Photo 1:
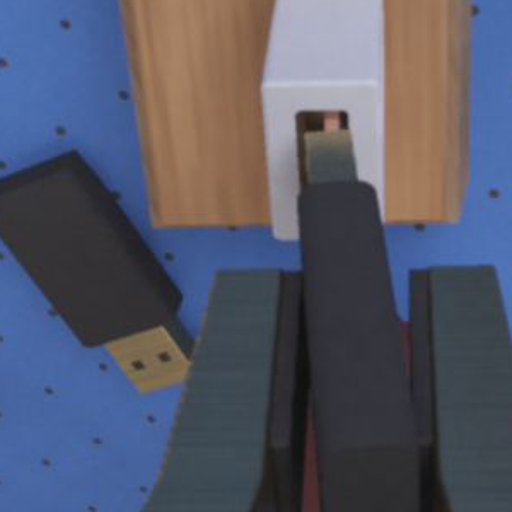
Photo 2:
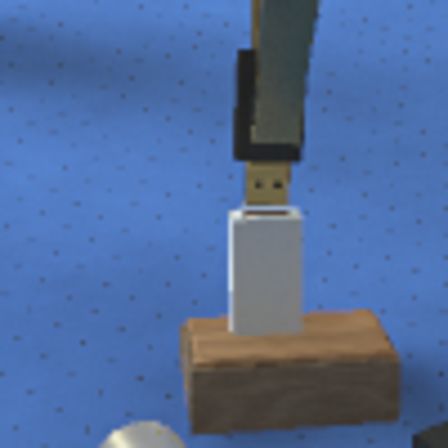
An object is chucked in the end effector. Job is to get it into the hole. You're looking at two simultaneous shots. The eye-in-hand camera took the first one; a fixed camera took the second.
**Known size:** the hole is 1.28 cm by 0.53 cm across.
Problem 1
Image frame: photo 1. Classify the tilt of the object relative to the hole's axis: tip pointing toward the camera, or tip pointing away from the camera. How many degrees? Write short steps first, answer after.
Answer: Tip at [330, 179]
30 mm back along its center line: [357, 405]
If it were straight, that would be at [316, 393]
The difference has a component of 11.1 px away from the camera
At about 9.3 px/mm, that's 11.1 / 9.3 = 1.2 mm
Its rear end leans asin(1.2 / 30) = 2° that way, so its tip points toward the camera
Final answer: 2° toward
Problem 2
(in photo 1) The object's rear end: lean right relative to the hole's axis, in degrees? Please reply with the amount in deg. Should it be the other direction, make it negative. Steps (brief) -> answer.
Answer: Tip at [330, 179]
30 mm back along its center line: [357, 405]
If it were straight, that would be at [316, 393]
The difference has a component of 42.3 px right
At about 12.65 px/mm, that's 42.3 / 12.65 = 3.3 mm
Its rear end leans asin(3.3 / 30) = 6° that way, so its tip points left
Final answer: 6
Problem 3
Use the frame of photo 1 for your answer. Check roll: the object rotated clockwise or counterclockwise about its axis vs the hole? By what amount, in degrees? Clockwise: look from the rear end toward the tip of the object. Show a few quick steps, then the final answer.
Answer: Across its tip, its midline runs from [307, 181] to [353, 178]
Matched to the hole, that would run from [307, 181] to [353, 177]
So it's rolled about 0°
Final answer: 0°
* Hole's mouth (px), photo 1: [324, 165]
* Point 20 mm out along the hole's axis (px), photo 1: [314, 292]
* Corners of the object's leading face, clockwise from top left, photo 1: [304, 131], [351, 127], [354, 225], [310, 229]
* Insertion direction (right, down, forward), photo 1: [-0.03, -0.54, 0.84]
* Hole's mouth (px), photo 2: [265, 213]
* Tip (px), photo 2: [266, 204]
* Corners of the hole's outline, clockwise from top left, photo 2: [240, 211], [288, 210], [290, 214], [242, 216]
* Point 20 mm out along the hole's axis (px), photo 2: [265, 141]
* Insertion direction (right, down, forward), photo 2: [-0.04, 0.97, 0.23]
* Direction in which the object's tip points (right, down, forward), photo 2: [-0.05, 0.99, 0.11]
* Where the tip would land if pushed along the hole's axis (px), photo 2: [266, 212]
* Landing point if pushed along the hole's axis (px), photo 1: [331, 167]
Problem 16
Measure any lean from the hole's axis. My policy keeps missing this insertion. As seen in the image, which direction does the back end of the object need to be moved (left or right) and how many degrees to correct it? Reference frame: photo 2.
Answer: Left, 2 degrees
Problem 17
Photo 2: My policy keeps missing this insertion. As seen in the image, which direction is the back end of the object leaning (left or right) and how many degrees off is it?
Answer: Right, 2 degrees
